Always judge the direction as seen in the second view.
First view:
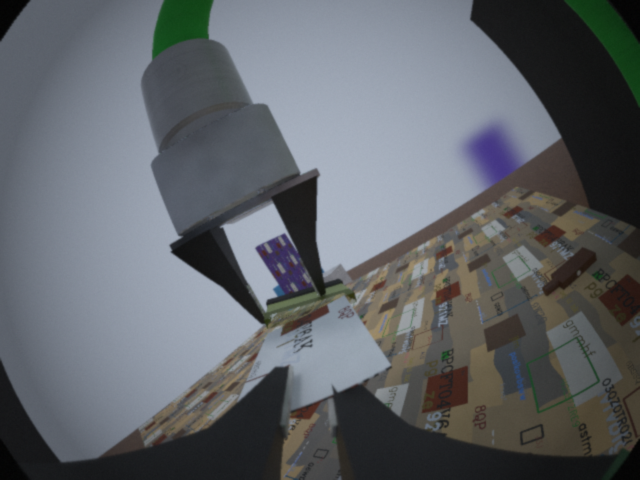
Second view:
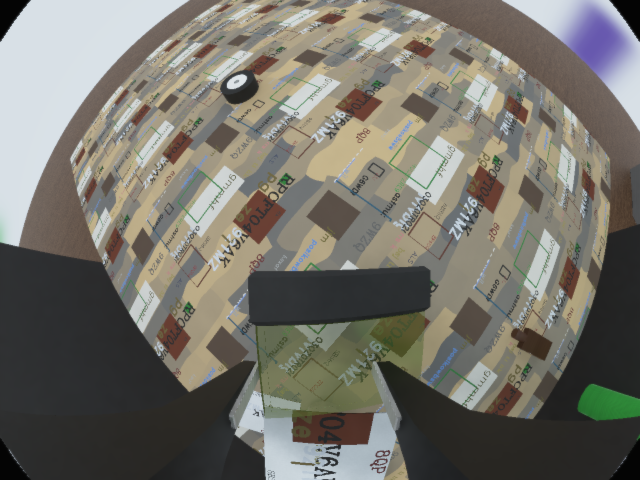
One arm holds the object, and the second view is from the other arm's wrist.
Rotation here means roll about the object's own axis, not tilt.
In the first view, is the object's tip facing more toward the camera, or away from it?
away

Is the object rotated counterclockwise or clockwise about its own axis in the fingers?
clockwise
